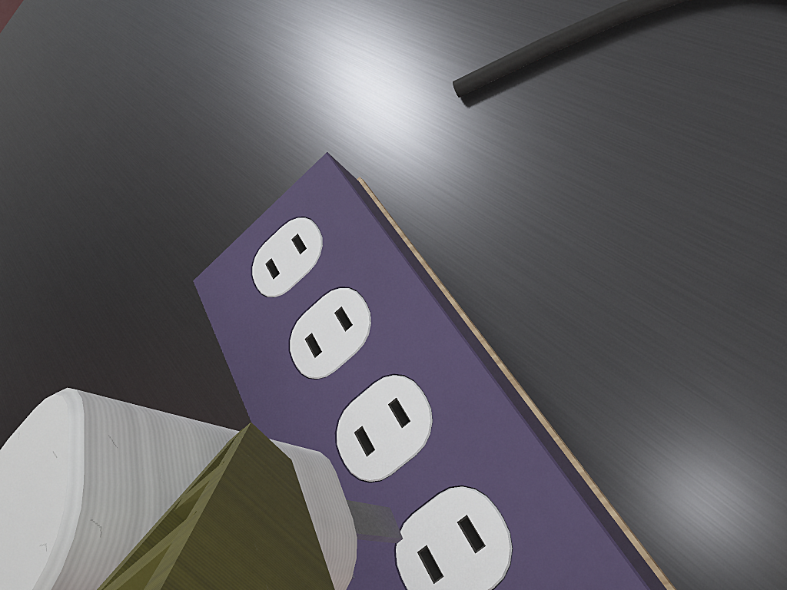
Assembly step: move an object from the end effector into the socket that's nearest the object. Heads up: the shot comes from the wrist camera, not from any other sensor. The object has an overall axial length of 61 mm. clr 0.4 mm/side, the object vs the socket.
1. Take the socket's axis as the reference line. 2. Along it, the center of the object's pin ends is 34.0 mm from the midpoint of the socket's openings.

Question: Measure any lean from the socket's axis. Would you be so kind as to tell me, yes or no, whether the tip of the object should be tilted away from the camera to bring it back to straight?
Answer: Yes
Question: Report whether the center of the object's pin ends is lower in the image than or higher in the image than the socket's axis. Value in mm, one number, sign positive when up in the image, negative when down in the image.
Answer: 3
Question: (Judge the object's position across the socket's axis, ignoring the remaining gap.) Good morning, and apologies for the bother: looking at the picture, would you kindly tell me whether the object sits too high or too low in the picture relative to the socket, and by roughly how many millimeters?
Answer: Too high, by 3 mm
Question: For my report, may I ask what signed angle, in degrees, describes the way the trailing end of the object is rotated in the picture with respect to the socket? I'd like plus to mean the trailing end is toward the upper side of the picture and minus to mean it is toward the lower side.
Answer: +8°
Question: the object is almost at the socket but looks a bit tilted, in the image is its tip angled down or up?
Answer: its tip is angled down.
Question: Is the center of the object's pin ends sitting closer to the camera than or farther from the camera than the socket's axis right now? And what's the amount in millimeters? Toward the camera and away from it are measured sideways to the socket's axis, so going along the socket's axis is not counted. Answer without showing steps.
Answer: 1 mm farther
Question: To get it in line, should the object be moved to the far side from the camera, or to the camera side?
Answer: To the camera side, 1 mm.
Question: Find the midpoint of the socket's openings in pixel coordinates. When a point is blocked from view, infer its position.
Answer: (450, 549)
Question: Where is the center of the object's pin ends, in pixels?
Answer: (371, 544)
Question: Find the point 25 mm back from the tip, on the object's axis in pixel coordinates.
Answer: (267, 535)
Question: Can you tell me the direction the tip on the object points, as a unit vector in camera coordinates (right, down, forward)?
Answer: [0.60, 0.38, 0.71]
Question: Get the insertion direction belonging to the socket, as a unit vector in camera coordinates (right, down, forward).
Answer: [0.46, 0.31, 0.83]
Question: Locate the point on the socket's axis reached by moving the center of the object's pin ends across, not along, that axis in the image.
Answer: (378, 562)
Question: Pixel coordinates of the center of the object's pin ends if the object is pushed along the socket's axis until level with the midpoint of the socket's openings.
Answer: (443, 535)
